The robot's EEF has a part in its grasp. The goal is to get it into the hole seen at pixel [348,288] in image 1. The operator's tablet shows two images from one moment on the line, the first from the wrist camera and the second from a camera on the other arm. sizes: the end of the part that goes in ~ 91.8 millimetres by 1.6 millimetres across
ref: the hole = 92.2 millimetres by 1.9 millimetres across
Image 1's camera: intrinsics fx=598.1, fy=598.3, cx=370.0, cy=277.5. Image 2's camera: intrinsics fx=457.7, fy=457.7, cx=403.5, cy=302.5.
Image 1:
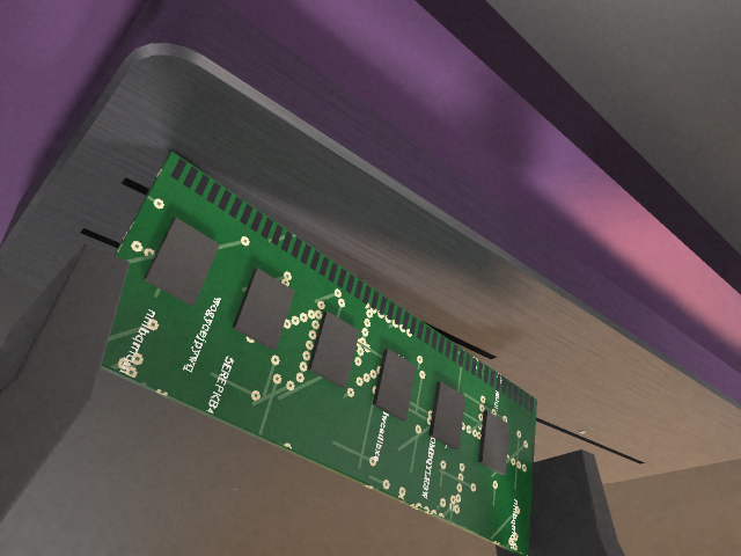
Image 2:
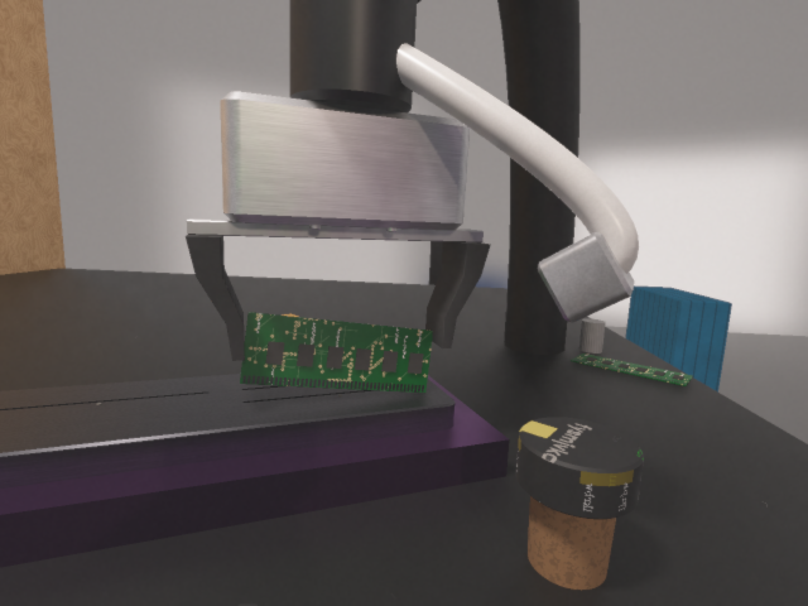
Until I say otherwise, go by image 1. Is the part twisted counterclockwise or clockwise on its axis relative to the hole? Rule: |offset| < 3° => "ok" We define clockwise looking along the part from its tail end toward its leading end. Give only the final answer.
ok
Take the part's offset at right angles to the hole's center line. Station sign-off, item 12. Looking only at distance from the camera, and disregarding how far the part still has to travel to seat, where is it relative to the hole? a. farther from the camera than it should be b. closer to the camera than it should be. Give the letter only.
b
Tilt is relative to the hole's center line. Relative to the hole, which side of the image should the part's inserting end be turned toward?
Left
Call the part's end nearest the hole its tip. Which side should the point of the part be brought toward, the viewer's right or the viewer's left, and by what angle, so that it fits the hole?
The viewer's left, 11°
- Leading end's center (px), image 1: (389, 301)
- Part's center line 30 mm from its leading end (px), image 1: (354, 462)
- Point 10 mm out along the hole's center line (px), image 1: (346, 333)
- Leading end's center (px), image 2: (338, 388)
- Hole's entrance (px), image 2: (338, 393)
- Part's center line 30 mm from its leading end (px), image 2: (346, 327)
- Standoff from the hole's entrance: 6.3 mm
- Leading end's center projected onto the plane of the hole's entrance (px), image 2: (338, 400)
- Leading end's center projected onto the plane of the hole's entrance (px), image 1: (389, 272)
